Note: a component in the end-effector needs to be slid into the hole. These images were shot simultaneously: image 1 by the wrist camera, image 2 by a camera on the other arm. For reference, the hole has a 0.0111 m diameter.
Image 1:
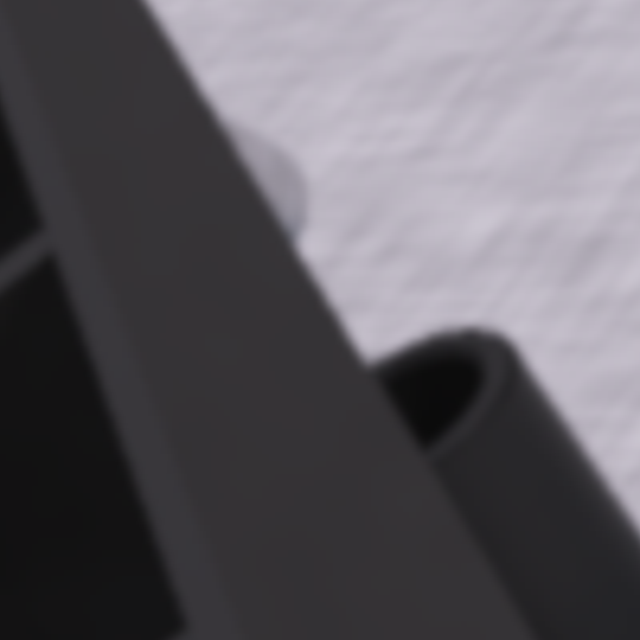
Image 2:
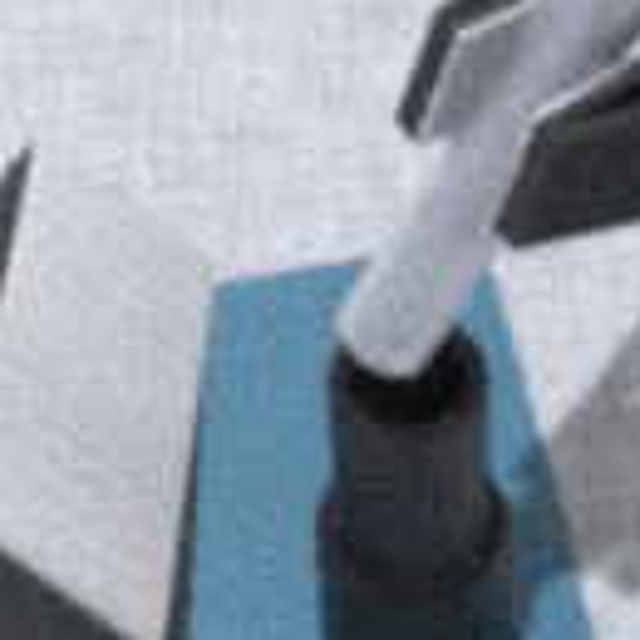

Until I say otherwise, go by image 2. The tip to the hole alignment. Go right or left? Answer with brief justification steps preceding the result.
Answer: Tip at (376, 345), hole at (407, 375)
Gap along the axis ≈ 11.6 mm
Pushed straight in, it lands at (379, 419)
Its miss has a component of 29.3 px left
Scale that way ≈ 10.48 px/mm
Offset = 29.3 / 10.48 = 2.8 mm
=> Right
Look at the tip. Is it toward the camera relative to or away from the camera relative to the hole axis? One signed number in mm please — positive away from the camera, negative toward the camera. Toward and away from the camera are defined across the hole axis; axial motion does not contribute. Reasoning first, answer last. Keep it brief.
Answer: Image 2: tip at (376, 345), hole at (407, 375)
Image 1: tip at (254, 227), hole at (393, 415)
Let g be the gap along the axis, d the offset away from image 2's camera, and s the offset to the right in image 2
s ≈ -2.8 mm
In image 2 it looks 2.8 mm out along the axis: 0.59 g + 0.81 d + 0.01 s = 2.8
In image 1 it looks 12.9 mm out along the axis: 0.9 g - 0.36 d - 0.24 s = 12.9
Solving: g = 11.6 mm, d = -5.0 mm
=> -5.0
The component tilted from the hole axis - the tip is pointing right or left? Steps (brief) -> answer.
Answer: Tip at (376, 345)
30 mm back along its center line: (529, 111)
If it were straight, that would be at (369, 136)
The difference has a component of 162.2 px right
At about 11.35 px/mm, that's 162.2 / 11.35 = 14.3 mm
Its upper end leans asin(14.3 / 30) = 28° that way, so its tip points left
=> Left
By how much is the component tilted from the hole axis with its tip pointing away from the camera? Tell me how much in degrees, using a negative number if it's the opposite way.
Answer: -13
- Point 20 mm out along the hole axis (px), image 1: (201, 136)
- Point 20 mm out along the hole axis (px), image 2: (403, 245)
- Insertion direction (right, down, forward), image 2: [-0.02, 0.74, 0.67]
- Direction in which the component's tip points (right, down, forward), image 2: [-0.48, 0.78, 0.40]
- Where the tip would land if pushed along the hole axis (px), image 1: (362, 383)
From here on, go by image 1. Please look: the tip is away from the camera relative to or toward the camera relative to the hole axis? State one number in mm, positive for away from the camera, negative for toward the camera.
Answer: +5.7
